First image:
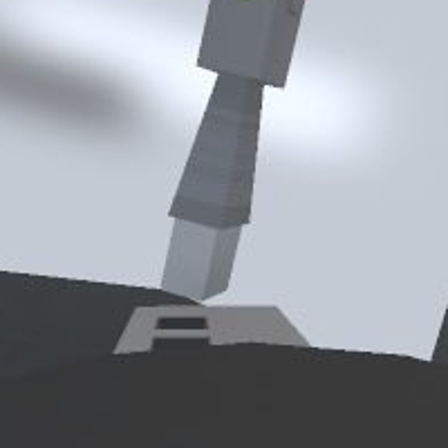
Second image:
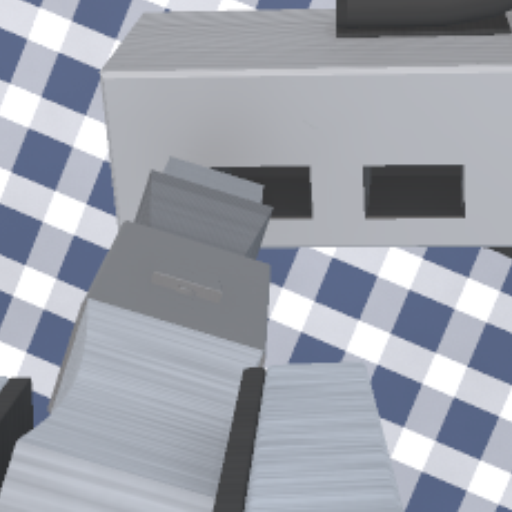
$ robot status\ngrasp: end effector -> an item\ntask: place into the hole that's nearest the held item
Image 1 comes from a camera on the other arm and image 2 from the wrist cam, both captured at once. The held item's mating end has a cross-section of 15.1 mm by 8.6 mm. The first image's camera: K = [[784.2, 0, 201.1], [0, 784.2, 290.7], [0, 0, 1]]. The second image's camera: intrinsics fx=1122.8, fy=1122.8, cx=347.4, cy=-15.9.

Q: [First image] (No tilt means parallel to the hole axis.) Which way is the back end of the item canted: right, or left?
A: It's canted right.
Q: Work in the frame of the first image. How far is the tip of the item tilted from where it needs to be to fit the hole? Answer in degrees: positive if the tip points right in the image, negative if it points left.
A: -12°
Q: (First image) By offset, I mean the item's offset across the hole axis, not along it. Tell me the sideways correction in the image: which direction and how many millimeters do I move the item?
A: Left, 2.4 mm
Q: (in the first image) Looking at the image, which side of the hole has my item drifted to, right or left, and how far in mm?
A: Right, 2.4 mm
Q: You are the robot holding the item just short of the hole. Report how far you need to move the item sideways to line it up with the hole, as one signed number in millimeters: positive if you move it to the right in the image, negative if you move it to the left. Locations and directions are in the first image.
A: -2.4 mm
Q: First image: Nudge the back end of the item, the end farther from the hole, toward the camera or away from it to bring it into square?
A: Away from it
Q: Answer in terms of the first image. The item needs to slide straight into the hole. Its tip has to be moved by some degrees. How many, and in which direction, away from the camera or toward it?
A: 7 degrees, toward the camera.
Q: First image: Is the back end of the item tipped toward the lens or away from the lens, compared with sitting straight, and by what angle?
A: Toward the lens, 7°
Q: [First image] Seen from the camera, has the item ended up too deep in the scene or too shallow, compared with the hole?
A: Too deep
